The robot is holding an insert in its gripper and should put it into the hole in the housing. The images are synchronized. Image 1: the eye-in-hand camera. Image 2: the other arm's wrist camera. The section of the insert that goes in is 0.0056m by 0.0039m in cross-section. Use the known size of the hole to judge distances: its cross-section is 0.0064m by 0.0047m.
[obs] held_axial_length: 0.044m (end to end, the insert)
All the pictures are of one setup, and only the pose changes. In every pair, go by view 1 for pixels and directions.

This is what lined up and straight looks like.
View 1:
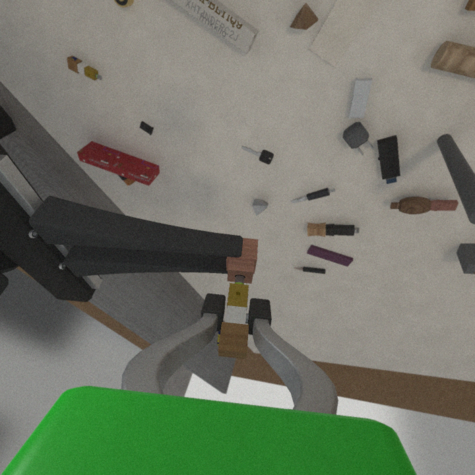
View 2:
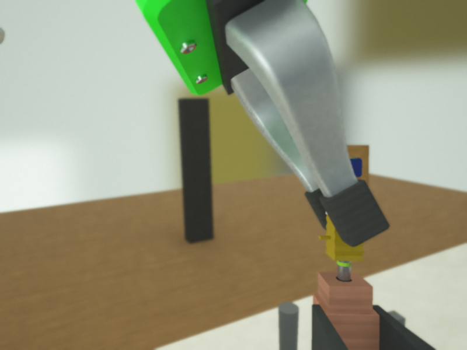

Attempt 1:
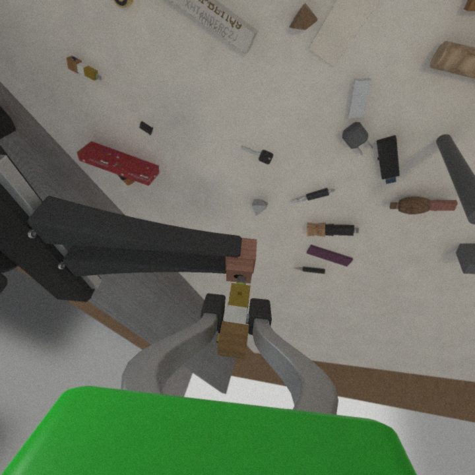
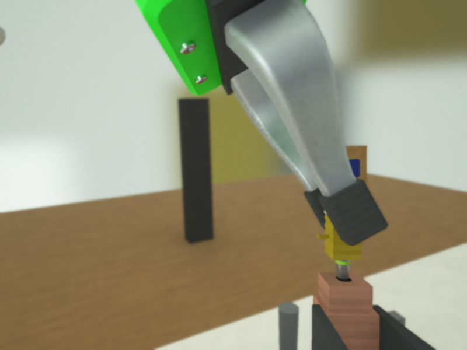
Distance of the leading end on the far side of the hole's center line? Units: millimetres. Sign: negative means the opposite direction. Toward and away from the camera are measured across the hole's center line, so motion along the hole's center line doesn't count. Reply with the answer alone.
0
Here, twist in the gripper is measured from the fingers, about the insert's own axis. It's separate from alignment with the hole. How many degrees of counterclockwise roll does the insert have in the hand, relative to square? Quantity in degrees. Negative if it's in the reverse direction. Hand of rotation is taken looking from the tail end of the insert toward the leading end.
0
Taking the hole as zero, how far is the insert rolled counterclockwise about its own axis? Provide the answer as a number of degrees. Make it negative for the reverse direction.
0
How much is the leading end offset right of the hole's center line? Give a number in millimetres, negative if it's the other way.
2
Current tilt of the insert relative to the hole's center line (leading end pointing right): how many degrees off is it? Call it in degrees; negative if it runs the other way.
2
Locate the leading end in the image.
[242, 277]
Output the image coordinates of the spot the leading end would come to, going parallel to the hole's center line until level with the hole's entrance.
[242, 277]
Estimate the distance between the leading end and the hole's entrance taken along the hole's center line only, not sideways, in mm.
0 mm

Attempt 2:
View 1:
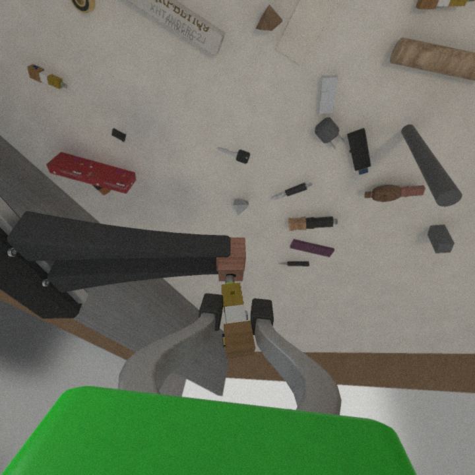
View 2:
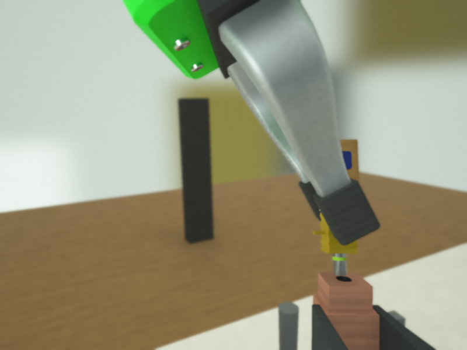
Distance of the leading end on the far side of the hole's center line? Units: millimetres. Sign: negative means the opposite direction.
-2
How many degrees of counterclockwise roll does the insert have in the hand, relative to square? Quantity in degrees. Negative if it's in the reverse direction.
0
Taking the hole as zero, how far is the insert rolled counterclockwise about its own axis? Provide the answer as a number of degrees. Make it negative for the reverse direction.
0
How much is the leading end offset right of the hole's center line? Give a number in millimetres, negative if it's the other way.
-1
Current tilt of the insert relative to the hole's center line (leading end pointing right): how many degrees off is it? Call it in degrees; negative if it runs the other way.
-7
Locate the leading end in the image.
[229, 276]
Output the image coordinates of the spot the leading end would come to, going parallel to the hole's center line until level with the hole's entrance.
[229, 274]
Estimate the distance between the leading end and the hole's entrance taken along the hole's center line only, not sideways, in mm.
2 mm
